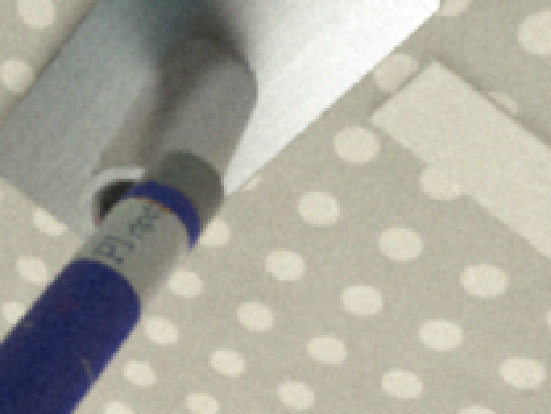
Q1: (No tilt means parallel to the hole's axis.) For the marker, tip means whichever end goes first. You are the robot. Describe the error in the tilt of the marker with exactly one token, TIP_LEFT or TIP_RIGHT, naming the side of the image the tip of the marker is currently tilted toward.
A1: TIP_RIGHT

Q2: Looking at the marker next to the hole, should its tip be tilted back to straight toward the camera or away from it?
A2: Its tip should be tilted back away from the camera.

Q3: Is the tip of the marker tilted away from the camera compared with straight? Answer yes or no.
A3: no

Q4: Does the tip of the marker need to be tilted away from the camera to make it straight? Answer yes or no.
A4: yes

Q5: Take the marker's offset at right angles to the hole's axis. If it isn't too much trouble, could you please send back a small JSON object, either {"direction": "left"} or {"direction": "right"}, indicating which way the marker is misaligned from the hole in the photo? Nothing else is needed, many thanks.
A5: {"direction": "right"}

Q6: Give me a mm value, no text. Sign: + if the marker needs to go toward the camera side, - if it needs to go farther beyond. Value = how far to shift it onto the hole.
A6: -20.5
